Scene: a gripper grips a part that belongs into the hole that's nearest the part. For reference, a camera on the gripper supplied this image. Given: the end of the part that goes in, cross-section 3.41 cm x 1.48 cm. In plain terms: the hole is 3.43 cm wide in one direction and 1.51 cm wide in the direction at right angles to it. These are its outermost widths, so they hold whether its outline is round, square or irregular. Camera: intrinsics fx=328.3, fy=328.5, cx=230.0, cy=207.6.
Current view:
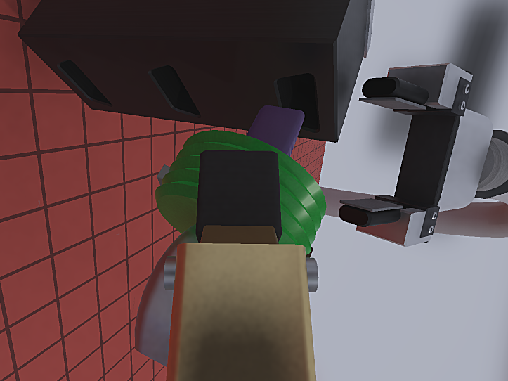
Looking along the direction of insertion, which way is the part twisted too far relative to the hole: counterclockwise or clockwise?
clockwise
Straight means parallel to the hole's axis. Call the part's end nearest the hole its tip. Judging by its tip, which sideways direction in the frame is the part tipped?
Right
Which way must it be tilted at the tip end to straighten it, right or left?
left
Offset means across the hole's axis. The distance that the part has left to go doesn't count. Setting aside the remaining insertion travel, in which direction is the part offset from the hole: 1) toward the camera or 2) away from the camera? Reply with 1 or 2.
1
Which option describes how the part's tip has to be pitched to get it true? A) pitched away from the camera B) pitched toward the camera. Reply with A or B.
B
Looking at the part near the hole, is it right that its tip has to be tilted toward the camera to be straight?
Yes
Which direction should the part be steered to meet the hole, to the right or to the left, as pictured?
It should be steered to the right.
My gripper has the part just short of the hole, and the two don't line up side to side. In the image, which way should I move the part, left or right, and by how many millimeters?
Right, 3.7 mm
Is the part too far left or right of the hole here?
left
